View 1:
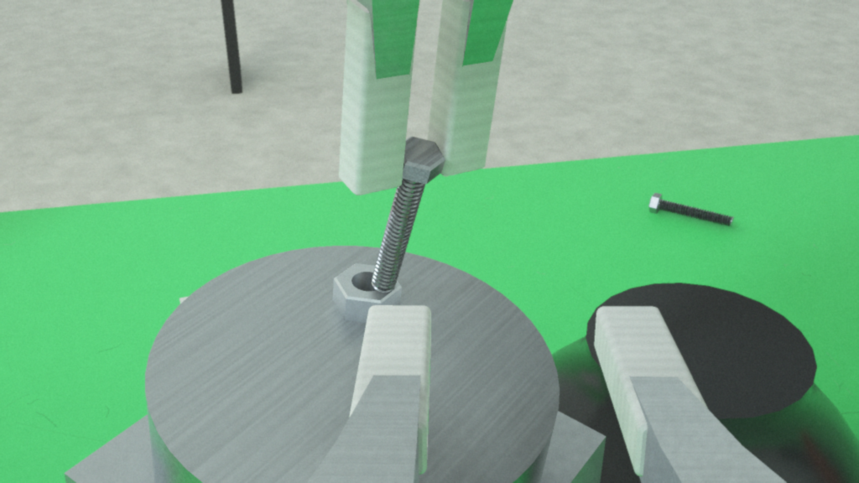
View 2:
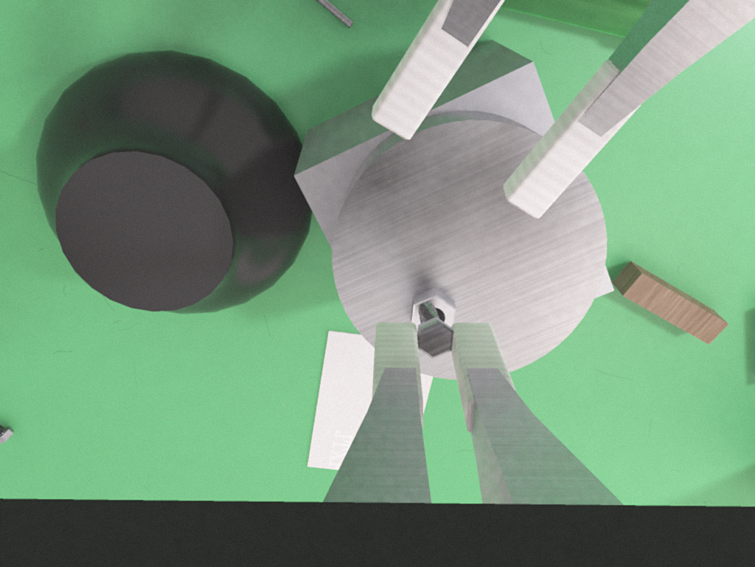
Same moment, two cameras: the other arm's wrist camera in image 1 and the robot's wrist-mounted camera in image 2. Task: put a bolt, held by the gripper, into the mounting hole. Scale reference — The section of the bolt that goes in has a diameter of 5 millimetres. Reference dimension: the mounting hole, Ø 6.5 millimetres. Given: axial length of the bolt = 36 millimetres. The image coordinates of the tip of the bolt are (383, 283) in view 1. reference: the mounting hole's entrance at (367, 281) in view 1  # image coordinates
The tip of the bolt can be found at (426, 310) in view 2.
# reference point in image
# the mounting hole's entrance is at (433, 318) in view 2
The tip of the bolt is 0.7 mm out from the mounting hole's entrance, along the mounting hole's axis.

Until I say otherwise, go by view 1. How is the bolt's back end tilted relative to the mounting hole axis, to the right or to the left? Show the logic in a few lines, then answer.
Leading end at (383, 283)
30 mm back along its center line: (414, 174)
If it were straight, that would be at (394, 152)
The difference has a component of 21.1 px to the right
At about 5.6 px/mm, that's 21.1 / 5.6 = 3.8 mm
Its back end leans asin(3.8 / 30) = 7° that way, so its leading end points to the left
Answer: Right

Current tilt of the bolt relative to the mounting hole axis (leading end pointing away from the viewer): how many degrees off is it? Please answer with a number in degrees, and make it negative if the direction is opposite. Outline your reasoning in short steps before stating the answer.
Leading end at (383, 283)
30 mm back along its center line: (414, 174)
If it were straight, that would be at (394, 152)
The difference has a component of 16.4 px toward the viewer
At about 2.79 px/mm, that's 16.4 / 2.79 = 5.9 mm
Its back end leans asin(5.9 / 30) = 11° that way, so its leading end points away from the viewer
Answer: 11

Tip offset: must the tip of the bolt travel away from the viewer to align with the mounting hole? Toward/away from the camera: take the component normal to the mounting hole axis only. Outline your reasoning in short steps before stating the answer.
View 1: leading end at (383, 283), mounting hole at (367, 281)
View 2: leading end at (426, 310), mounting hole at (433, 318)
Let g be the gap along the axis, d the offset away from view 1's camera, and s the offset to the right in view 1
s ≈ 3.1 mm
In view 1 it looks -0.3 mm out along the axis: 0.8 g + 0.6 d - 0.01 s = -0.3
In view 2 it looks -1.5 mm across the axis (right is positive): -0.65 d - 0.76 s = -1.5
Solving: g = 0.7 mm, d = -1.3 mm
Answer: Yes
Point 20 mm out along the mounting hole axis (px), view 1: (374, 196)
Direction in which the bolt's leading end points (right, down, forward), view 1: [-0.22, 0.67, 0.71]
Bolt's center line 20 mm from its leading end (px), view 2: (431, 325)
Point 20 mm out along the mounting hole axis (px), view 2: (438, 351)
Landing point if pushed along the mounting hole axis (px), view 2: (426, 309)
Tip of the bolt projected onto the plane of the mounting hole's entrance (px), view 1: (382, 286)
